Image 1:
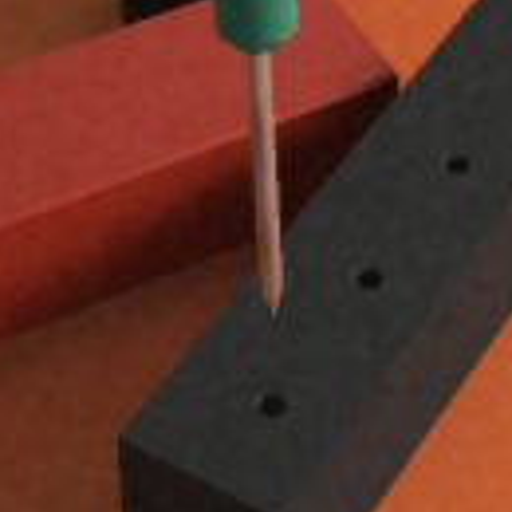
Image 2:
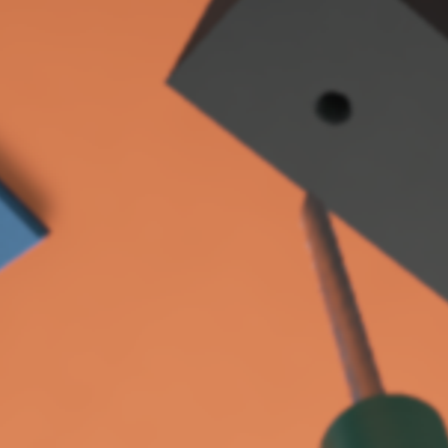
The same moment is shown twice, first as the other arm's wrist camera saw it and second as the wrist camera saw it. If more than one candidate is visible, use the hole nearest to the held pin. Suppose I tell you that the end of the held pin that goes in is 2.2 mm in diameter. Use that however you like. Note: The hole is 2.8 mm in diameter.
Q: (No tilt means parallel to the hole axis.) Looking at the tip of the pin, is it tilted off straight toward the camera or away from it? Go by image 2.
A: Away
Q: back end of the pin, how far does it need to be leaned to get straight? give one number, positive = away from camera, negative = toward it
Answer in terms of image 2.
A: +6°
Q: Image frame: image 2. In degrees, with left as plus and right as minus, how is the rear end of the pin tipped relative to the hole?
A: -16°
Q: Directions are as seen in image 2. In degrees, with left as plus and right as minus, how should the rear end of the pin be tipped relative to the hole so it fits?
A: +16°
